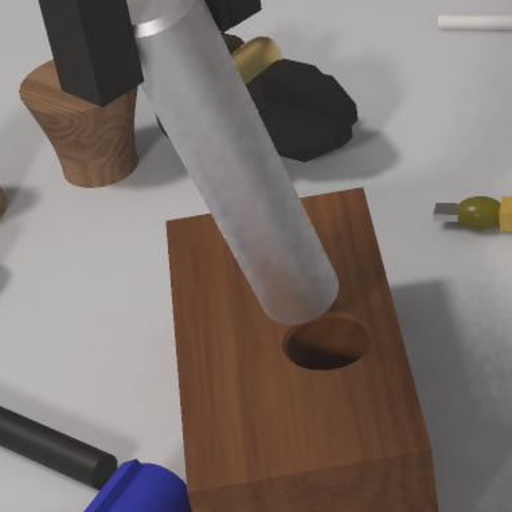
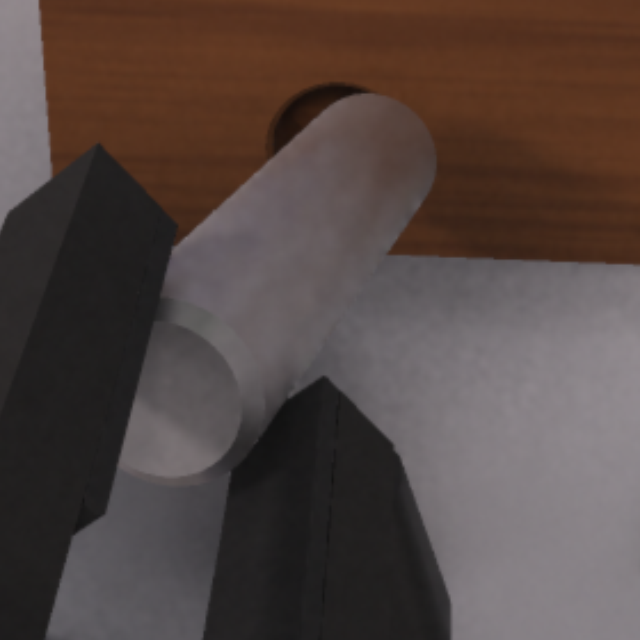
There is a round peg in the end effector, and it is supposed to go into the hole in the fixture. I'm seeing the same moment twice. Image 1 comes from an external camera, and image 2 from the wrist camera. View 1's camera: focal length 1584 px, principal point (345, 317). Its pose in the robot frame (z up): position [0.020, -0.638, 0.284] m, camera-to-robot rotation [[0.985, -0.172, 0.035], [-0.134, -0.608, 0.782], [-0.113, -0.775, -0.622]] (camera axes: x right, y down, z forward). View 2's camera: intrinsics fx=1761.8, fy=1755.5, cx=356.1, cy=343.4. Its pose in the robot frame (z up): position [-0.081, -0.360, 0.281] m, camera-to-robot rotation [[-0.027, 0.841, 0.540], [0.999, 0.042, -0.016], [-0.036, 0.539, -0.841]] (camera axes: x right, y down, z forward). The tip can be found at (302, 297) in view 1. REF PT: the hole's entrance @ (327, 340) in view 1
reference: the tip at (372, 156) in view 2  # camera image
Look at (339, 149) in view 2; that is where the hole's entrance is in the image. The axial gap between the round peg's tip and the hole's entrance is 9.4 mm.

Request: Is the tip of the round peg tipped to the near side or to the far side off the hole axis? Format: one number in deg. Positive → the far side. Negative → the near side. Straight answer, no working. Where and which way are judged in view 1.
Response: +11

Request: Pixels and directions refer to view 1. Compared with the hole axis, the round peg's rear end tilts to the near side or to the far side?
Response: Near side

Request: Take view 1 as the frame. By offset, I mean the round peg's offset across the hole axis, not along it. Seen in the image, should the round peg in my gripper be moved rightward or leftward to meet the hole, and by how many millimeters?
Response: Rightward, 3.9 mm

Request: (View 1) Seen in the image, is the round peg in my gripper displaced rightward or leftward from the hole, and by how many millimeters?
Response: Leftward, 3.9 mm

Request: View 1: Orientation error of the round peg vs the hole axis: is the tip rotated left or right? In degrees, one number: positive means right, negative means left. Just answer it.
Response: +12

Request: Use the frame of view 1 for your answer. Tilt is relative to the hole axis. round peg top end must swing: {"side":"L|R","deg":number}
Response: {"side":"R","deg":12}

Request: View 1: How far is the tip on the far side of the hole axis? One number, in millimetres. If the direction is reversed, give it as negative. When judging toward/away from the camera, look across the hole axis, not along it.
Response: +4.7

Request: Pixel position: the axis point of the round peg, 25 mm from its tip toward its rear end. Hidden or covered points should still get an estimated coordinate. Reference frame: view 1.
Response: (265, 224)

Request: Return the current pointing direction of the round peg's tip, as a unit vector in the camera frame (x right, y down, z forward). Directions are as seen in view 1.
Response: [0.29, 0.60, 0.75]

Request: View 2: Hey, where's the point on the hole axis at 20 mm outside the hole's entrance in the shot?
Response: (332, 219)

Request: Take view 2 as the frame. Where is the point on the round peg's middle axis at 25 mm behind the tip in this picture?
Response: (329, 206)

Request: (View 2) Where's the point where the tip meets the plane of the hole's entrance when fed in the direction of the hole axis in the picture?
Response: (374, 126)

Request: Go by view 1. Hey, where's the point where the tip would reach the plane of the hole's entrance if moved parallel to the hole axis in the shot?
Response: (308, 330)

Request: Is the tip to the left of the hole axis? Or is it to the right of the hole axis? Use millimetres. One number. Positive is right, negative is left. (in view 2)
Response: +4.6

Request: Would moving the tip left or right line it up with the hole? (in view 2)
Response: Left
